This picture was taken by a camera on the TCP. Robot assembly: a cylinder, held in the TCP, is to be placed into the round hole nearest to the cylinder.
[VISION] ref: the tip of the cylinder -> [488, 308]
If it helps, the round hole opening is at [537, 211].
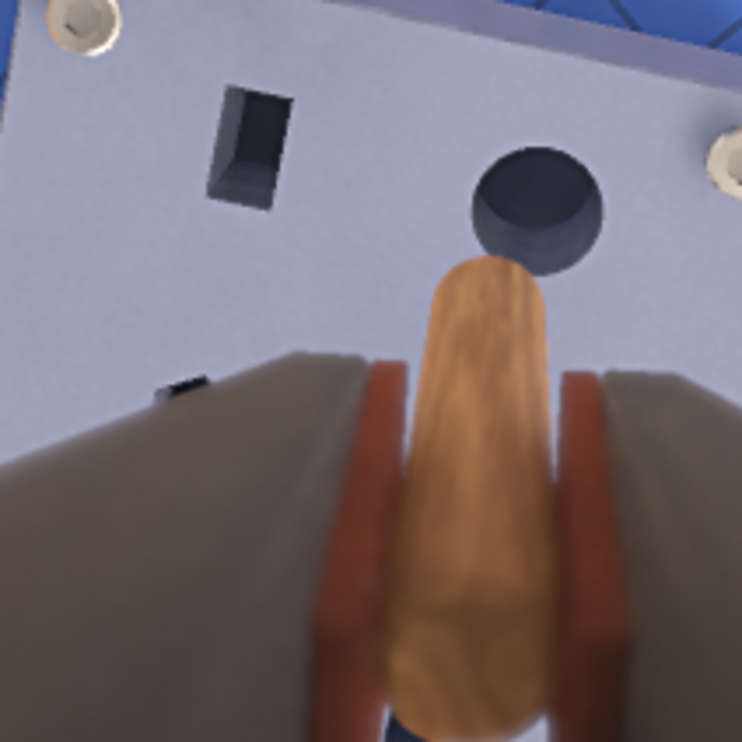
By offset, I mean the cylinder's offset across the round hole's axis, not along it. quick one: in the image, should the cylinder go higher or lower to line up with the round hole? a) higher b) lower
a

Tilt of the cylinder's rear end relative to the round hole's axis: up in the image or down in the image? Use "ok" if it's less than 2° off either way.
ok

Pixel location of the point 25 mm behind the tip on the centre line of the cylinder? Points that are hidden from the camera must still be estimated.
[482, 413]

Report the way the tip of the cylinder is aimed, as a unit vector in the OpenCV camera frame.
[0.03, -0.24, 0.97]

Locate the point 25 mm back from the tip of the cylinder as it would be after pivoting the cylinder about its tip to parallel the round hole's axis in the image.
[482, 413]

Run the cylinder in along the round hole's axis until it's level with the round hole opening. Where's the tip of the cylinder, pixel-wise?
[491, 248]
